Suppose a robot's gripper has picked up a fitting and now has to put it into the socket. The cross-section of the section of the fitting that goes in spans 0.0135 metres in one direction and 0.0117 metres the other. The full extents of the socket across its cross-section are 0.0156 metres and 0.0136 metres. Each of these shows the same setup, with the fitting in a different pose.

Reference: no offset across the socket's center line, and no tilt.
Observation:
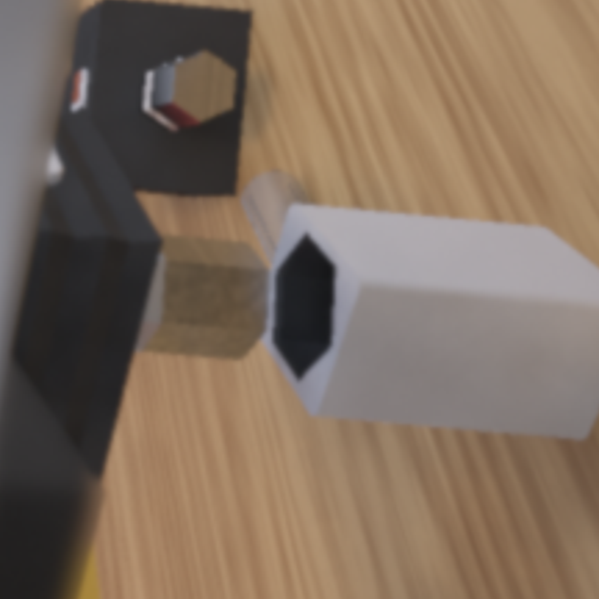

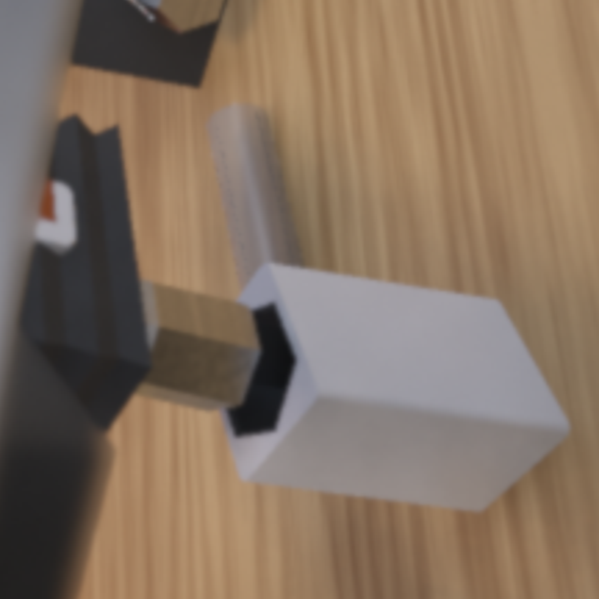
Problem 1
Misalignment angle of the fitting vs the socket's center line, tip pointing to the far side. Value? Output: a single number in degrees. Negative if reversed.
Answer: -4
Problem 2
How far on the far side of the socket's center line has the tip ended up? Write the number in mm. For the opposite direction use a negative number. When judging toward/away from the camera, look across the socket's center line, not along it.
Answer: -1.4
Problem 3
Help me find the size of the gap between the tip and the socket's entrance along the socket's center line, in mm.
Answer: 3.7 mm

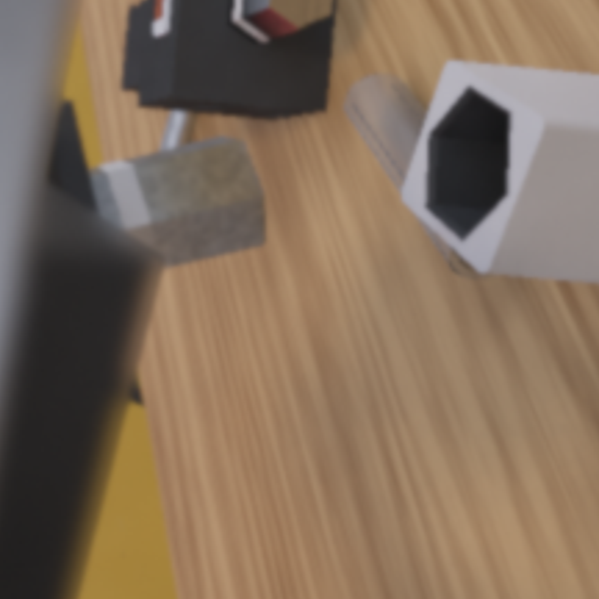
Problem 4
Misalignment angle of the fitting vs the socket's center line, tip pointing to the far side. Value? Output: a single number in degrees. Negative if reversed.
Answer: -7
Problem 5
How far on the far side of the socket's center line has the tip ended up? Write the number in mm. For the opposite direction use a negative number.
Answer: +0.9
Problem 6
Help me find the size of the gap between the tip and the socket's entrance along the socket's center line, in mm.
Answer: 23.1 mm

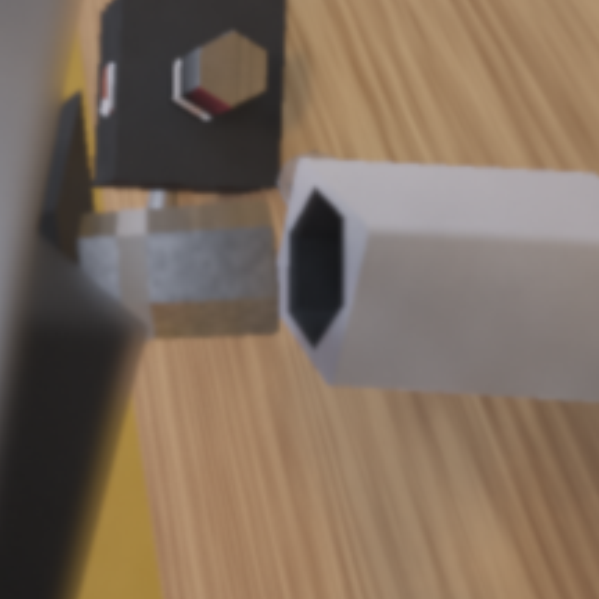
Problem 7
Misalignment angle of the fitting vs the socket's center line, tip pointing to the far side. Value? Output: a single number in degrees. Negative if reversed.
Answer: -16
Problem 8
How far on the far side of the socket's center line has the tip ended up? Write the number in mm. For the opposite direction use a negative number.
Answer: -4.7
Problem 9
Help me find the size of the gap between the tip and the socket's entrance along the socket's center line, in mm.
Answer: 5.7 mm
